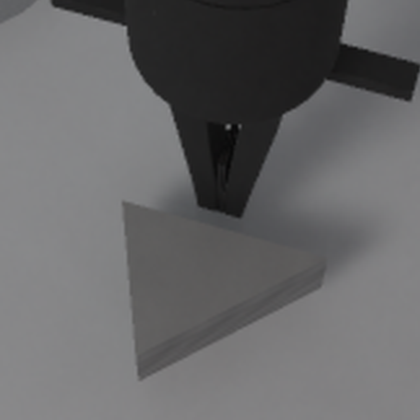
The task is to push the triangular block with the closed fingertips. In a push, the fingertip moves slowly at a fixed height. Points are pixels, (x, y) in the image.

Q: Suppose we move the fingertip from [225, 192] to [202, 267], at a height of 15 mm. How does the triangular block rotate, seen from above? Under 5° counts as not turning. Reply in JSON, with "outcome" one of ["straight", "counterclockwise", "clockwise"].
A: {"outcome": "straight"}
